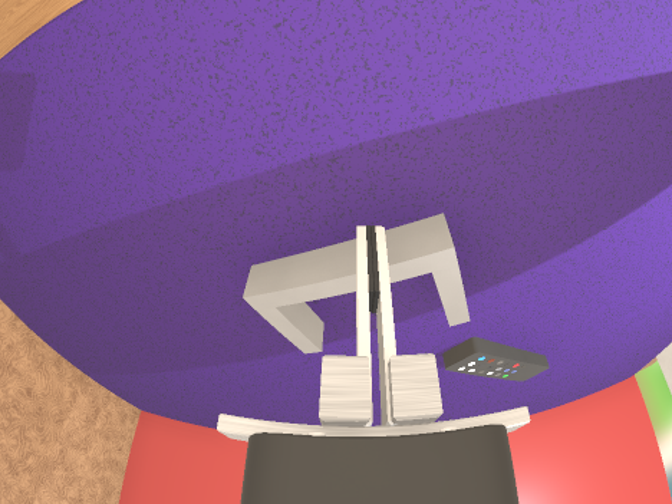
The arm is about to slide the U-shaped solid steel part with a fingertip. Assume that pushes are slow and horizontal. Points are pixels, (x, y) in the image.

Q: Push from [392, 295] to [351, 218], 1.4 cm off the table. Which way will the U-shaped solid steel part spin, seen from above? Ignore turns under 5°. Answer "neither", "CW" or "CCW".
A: CCW
